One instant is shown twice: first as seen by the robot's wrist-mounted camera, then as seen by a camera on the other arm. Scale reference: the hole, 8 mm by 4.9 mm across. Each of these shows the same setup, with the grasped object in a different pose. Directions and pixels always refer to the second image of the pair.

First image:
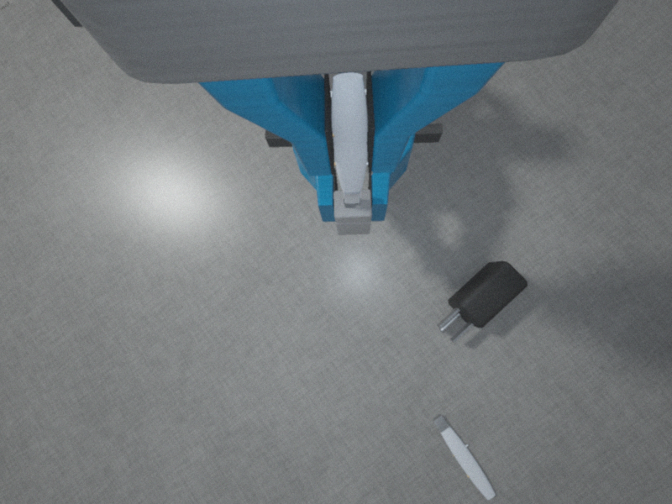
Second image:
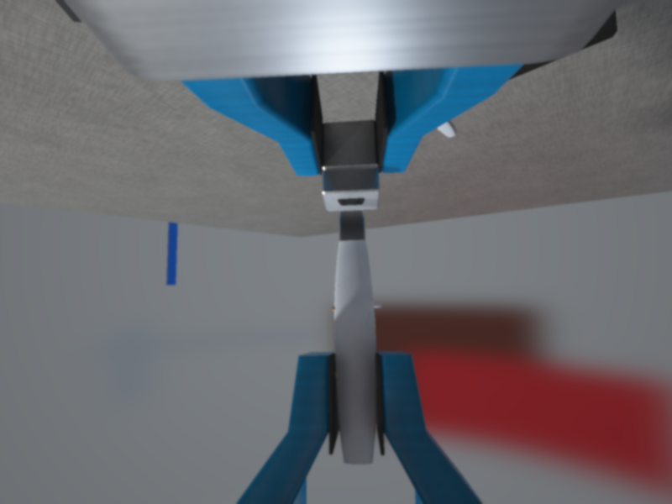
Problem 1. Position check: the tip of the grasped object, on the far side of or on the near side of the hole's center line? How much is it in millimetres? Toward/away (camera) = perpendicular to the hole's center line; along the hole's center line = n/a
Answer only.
0 mm
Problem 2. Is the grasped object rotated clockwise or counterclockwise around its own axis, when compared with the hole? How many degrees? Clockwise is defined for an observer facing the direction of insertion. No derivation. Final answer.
0°
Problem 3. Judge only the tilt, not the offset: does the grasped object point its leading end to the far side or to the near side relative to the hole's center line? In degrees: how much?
0°
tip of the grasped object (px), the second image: (351, 213)
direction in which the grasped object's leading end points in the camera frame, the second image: [-0.01, -0.96, 0.28]

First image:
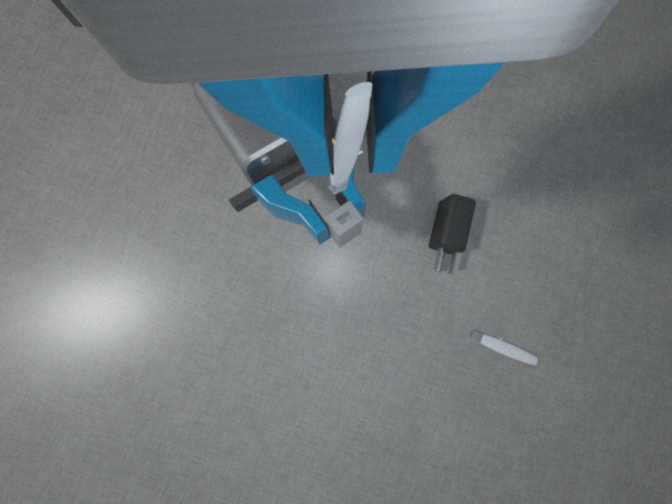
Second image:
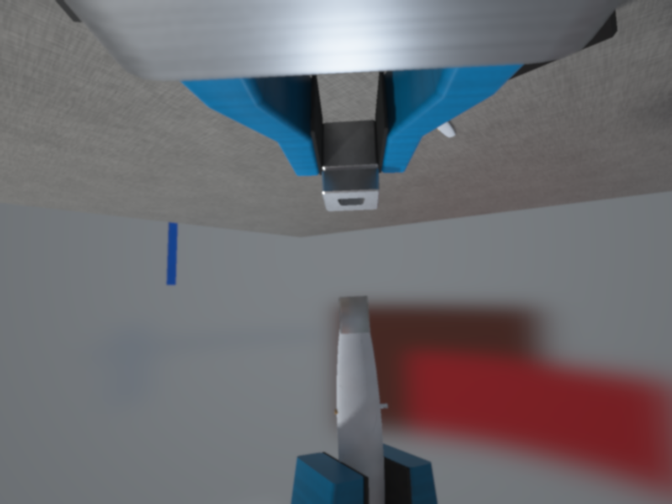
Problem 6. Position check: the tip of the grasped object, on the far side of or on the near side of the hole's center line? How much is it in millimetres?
4 mm to the near side
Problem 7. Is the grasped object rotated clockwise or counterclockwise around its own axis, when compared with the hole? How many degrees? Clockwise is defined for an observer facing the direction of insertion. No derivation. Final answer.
6° clockwise
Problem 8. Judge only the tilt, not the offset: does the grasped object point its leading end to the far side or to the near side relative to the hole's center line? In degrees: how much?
8° to the near side
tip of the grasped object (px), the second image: (352, 296)
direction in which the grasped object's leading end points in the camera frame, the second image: [-0.05, -0.99, 0.15]

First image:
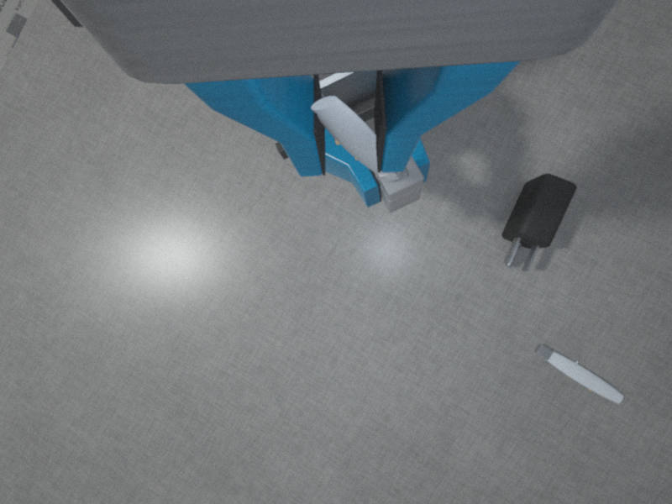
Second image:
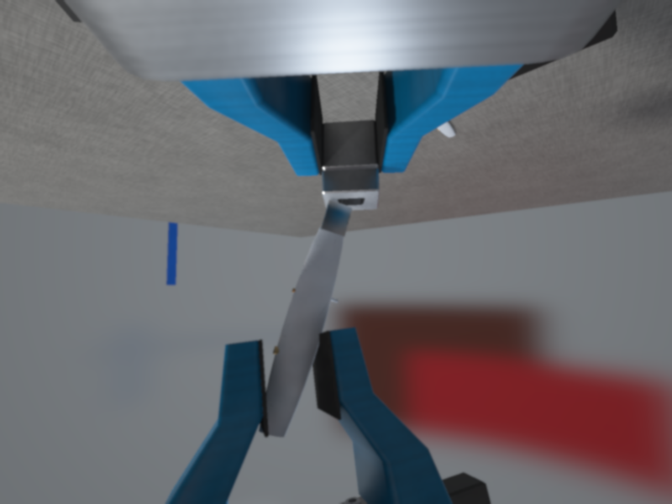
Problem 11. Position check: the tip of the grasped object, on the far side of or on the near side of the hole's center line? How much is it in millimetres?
0 mm
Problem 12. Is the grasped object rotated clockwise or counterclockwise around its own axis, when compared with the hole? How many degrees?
19° clockwise
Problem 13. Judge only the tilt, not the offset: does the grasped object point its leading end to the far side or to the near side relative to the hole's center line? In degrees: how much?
3° to the near side
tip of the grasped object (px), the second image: (339, 205)
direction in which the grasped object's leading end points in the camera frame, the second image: [0.27, -0.94, 0.21]
